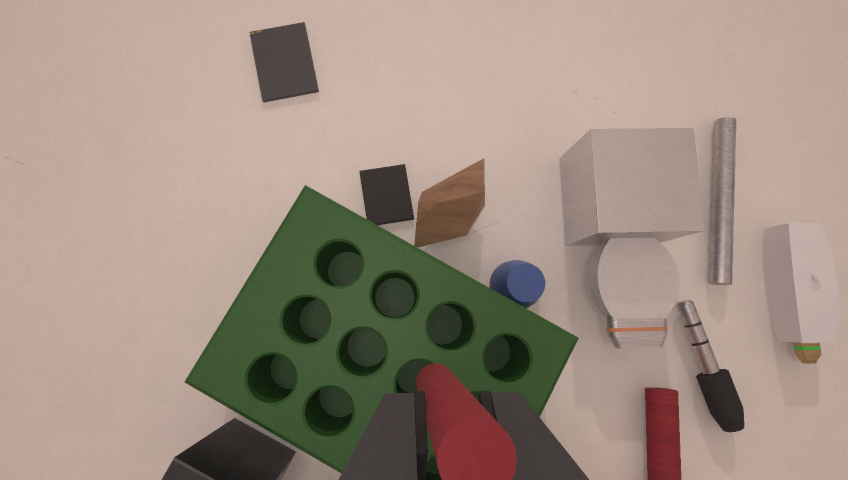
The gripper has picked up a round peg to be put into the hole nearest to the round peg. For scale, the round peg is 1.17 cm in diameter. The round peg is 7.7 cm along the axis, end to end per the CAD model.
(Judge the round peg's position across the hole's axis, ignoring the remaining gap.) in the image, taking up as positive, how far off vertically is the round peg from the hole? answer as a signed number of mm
+1.3 mm

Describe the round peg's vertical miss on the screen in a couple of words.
Too far up

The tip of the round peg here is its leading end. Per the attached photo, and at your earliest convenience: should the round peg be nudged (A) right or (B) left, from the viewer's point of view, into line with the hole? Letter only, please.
B

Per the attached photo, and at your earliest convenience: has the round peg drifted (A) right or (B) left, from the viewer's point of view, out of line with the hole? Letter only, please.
A

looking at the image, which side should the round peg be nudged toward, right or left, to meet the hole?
left
